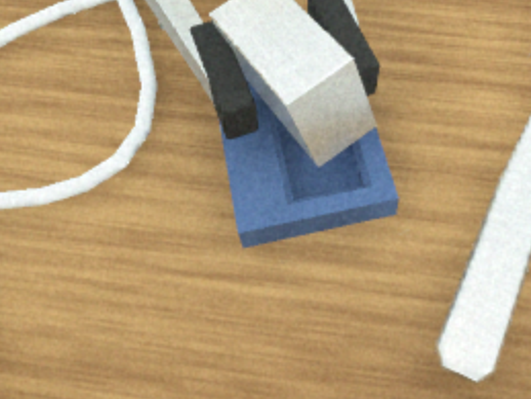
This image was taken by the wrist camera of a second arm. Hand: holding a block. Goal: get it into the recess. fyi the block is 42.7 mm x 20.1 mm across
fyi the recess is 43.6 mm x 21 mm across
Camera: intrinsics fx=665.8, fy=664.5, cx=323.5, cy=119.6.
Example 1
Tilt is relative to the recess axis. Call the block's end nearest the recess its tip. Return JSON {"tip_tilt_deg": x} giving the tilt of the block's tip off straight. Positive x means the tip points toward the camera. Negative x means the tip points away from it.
{"tip_tilt_deg": 2}

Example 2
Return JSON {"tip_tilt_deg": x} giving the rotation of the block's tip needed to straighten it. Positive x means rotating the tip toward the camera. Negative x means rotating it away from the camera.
{"tip_tilt_deg": -2}

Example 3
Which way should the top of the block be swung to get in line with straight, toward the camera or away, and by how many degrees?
Toward the camera, 2°

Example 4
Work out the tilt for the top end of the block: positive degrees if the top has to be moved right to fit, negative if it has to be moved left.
+13°

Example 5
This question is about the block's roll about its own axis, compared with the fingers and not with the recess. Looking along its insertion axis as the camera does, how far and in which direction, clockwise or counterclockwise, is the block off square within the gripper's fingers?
It's 11° counterclockwise off square in the fingers.

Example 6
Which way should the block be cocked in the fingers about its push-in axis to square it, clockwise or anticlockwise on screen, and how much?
clockwise, 11°

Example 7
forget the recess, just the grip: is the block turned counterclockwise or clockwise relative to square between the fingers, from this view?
counterclockwise

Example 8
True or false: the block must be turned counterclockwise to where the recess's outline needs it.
False

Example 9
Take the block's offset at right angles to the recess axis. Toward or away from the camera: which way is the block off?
Away from the camera

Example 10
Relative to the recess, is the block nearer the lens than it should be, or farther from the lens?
Farther

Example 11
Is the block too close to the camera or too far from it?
Too far
